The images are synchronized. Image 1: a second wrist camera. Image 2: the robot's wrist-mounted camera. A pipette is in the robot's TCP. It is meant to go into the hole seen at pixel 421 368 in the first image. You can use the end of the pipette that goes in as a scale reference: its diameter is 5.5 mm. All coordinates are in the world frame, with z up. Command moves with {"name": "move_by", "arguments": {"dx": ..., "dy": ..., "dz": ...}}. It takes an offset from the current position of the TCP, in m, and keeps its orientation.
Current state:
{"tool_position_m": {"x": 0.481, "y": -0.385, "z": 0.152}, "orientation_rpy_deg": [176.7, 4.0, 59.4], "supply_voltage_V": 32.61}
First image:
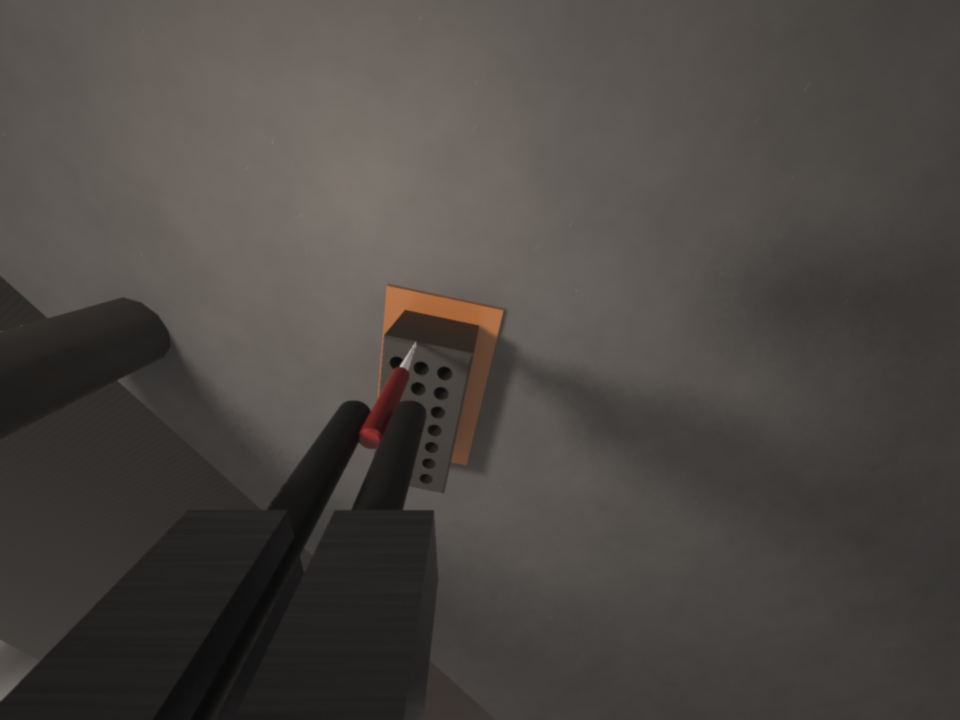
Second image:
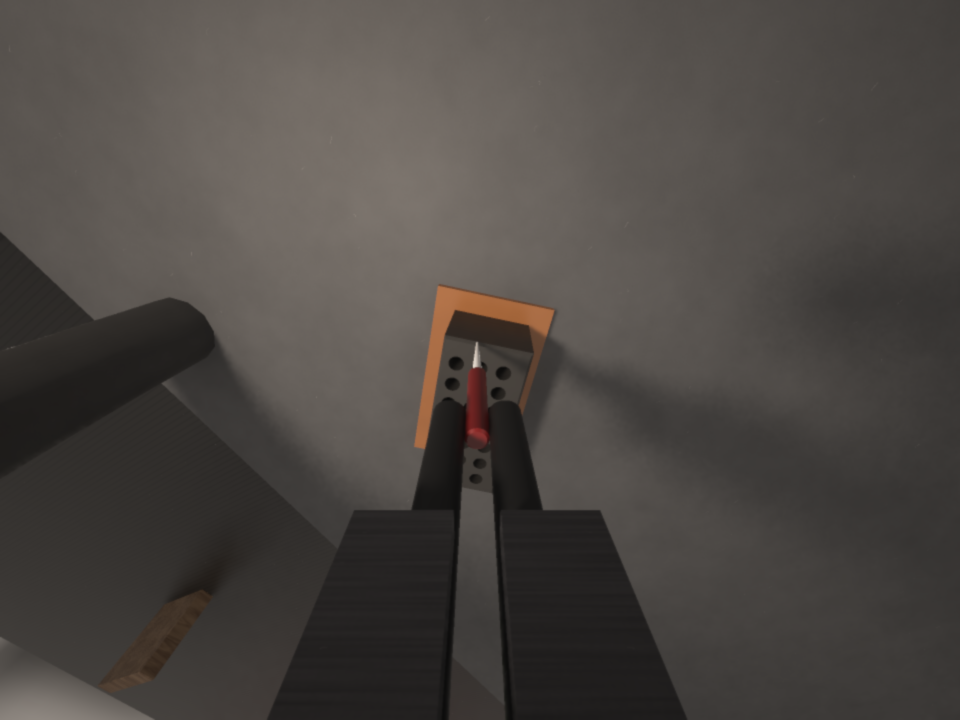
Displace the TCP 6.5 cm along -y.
{"name": "move_by", "arguments": {"dx": 0.000, "dy": -0.065, "dz": 0.000}}
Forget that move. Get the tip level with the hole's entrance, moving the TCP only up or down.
{"name": "move_by", "arguments": {"dx": 0.000, "dy": 0.000, "dz": 0.000}}
